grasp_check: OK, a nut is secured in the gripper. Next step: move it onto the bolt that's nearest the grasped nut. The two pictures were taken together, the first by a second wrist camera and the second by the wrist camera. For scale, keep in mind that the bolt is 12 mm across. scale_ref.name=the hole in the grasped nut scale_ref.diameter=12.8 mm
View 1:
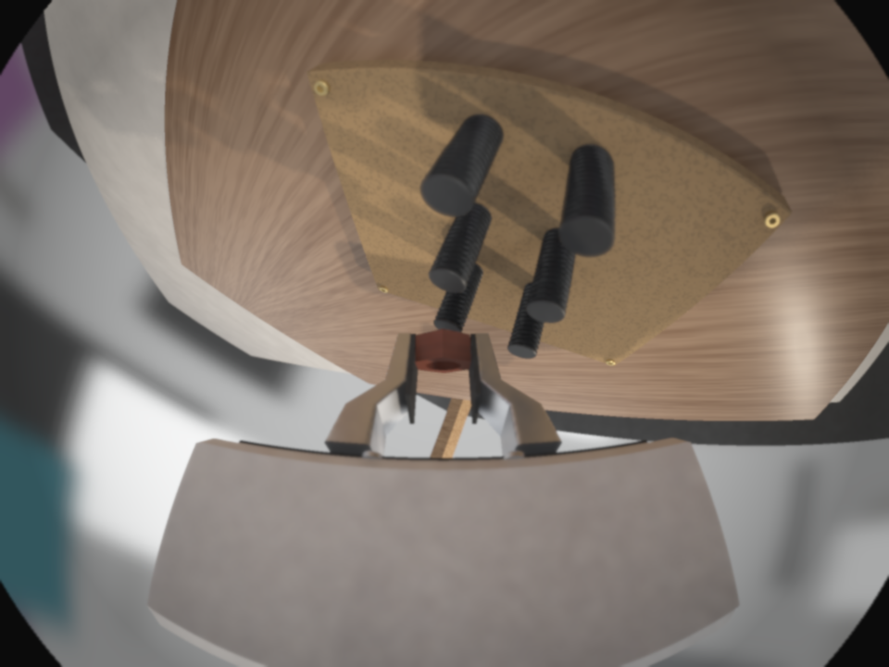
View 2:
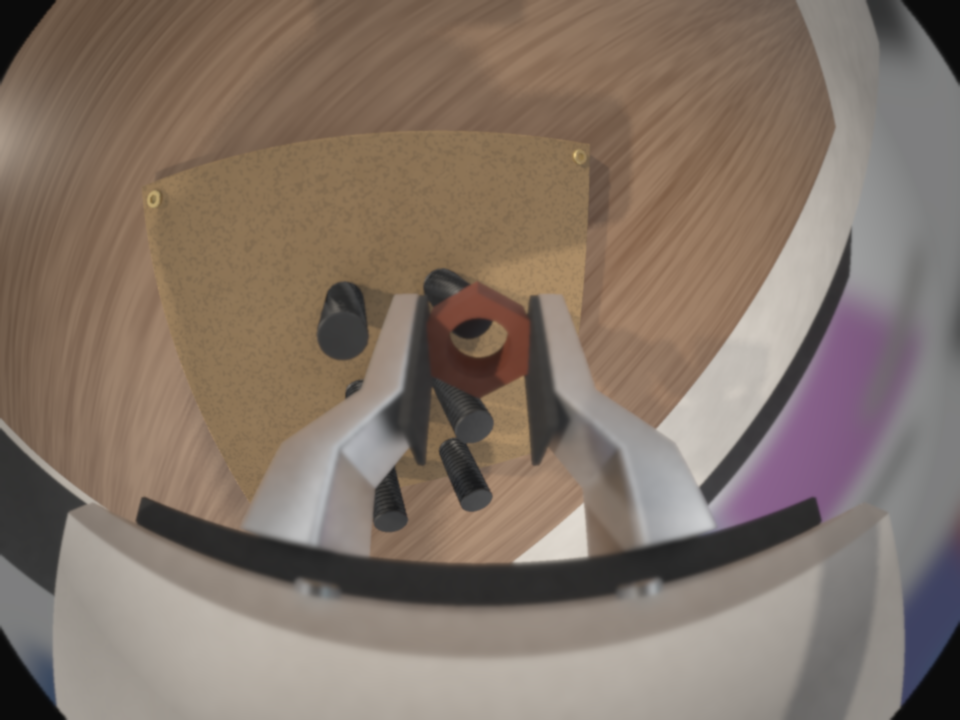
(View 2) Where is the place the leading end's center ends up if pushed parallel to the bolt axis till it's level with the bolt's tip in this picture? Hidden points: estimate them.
(470, 322)

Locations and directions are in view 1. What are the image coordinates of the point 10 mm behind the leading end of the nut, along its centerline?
(443, 365)

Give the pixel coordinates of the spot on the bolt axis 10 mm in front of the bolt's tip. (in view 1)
(438, 351)

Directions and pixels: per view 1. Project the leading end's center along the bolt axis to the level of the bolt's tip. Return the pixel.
(448, 327)

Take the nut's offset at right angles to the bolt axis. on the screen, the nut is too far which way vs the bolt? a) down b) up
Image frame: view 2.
a

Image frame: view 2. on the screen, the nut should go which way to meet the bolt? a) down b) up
b

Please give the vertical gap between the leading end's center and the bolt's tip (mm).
5.3 mm

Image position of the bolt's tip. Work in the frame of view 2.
(472, 316)

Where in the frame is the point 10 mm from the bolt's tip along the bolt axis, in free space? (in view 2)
(488, 332)

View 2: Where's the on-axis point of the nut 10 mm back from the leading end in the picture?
(478, 348)

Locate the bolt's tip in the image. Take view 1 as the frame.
(447, 328)

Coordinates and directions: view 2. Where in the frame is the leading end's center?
(478, 330)

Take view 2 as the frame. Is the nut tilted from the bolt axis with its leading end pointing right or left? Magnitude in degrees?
right, 20°

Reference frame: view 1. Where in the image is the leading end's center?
(443, 339)
